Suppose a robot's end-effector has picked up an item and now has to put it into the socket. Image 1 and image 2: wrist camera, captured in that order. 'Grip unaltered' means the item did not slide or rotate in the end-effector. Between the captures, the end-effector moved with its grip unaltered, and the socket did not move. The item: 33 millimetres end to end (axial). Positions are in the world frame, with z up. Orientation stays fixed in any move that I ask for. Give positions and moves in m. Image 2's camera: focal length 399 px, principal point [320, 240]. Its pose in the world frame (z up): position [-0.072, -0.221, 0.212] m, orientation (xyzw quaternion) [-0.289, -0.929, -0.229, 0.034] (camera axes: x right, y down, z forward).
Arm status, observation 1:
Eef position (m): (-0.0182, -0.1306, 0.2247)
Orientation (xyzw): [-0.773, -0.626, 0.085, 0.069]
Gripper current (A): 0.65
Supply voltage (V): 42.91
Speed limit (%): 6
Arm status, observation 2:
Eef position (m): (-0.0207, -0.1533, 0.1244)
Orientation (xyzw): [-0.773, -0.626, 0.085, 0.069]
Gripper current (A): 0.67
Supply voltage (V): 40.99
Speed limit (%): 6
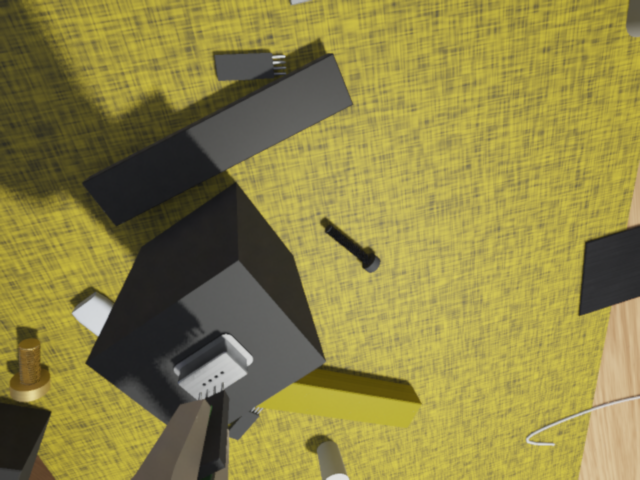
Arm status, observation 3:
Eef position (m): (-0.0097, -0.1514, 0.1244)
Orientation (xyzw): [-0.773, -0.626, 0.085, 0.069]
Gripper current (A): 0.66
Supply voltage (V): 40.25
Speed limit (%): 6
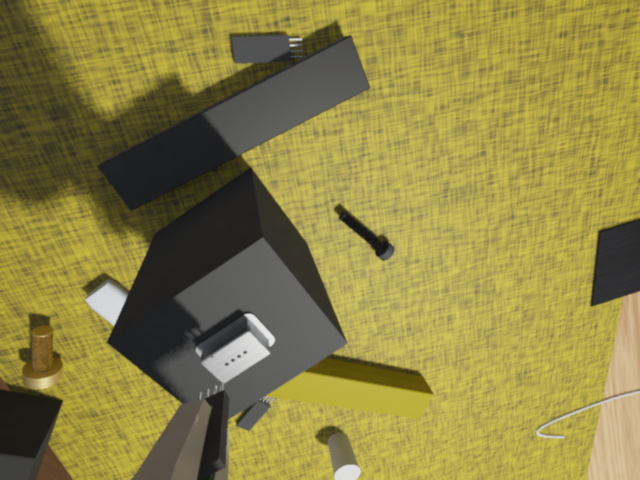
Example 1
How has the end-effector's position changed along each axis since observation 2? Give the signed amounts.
(0.0110, 0.0019, 0.0000)

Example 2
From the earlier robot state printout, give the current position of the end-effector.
(-0.0097, -0.1514, 0.1244)
